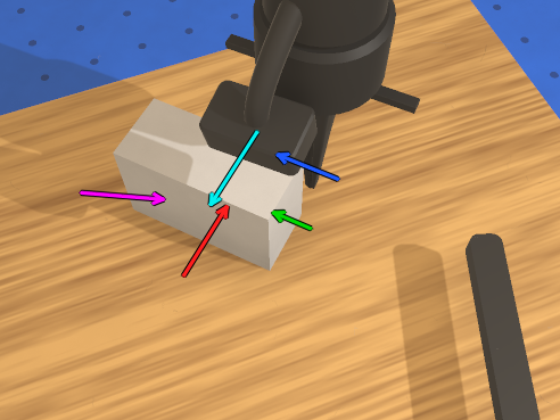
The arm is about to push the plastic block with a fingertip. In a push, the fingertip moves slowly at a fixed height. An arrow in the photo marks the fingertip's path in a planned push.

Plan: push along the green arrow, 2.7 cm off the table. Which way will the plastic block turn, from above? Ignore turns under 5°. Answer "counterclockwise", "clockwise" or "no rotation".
no rotation
